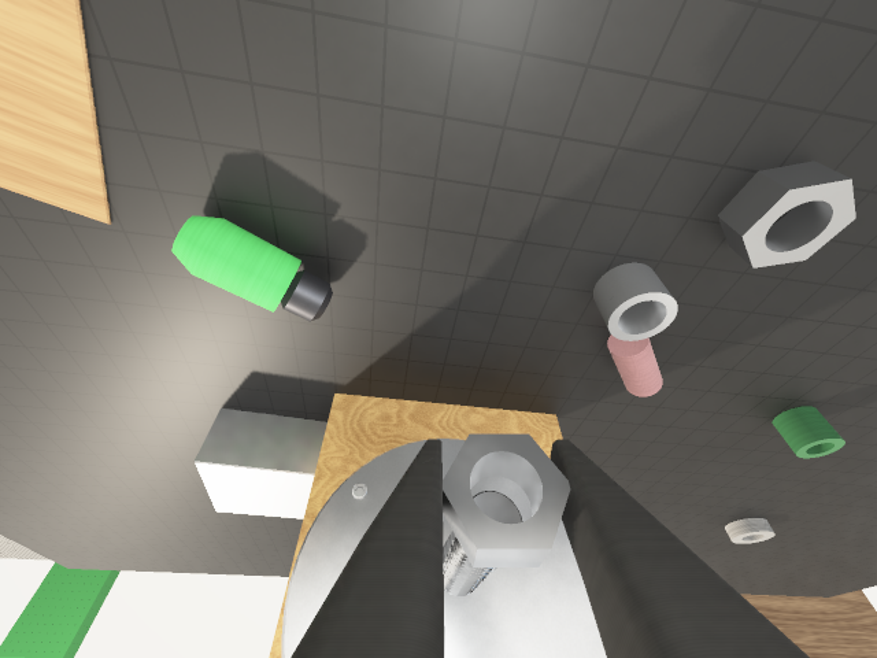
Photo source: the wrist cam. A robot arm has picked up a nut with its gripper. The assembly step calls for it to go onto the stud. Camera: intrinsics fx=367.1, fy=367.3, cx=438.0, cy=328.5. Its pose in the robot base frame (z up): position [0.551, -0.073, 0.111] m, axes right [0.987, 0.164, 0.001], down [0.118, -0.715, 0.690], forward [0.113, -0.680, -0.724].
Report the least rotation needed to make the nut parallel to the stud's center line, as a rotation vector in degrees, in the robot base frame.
[0, 0, -9]
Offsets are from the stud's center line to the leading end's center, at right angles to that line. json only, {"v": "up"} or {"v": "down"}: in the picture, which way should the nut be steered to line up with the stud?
{"v": "down"}
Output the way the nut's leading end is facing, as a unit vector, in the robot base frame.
[0.16, -0.99, -0.01]
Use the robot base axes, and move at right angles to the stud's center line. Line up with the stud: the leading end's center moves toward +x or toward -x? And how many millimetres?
0.0 mm
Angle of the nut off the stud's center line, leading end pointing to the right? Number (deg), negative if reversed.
+9
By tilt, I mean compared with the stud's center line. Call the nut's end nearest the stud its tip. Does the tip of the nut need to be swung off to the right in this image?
No.
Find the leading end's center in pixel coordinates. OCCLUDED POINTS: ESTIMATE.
(499, 508)
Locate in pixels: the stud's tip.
(494, 520)
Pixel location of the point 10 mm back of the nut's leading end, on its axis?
(503, 491)
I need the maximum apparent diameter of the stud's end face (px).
63
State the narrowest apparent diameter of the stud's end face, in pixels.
52
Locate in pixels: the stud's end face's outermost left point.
(467, 518)
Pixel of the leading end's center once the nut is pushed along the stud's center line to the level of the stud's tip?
(494, 515)
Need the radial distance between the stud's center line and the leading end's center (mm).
1.2
